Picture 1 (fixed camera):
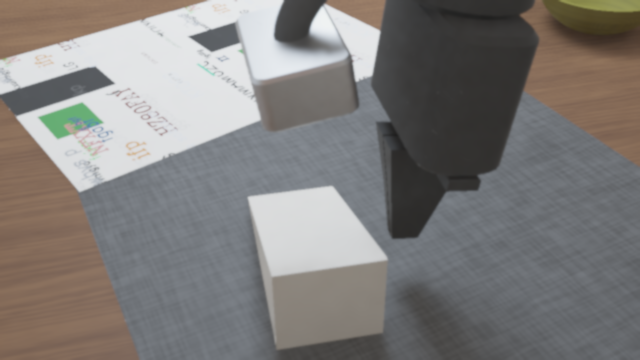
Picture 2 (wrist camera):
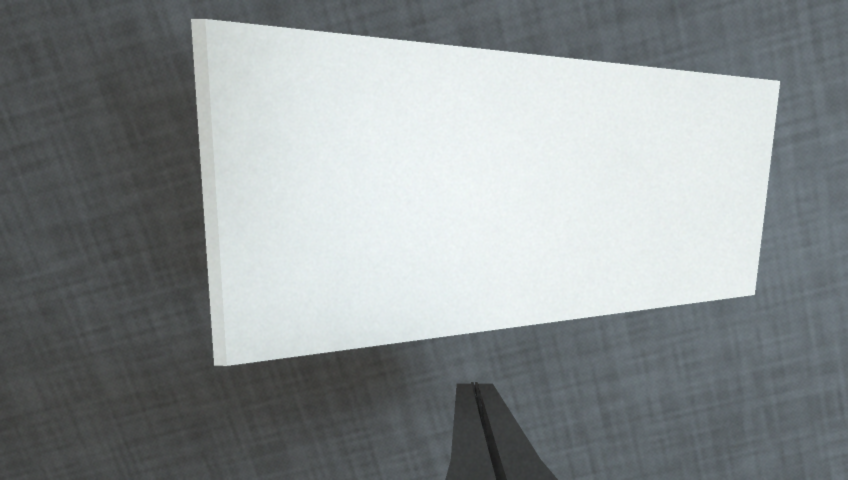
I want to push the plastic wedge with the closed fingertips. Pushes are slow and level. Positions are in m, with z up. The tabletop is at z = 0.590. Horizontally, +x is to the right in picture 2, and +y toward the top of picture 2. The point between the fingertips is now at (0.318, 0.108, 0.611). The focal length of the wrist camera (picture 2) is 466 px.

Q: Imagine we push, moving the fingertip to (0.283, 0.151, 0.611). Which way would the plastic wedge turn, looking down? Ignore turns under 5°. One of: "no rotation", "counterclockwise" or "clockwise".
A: clockwise
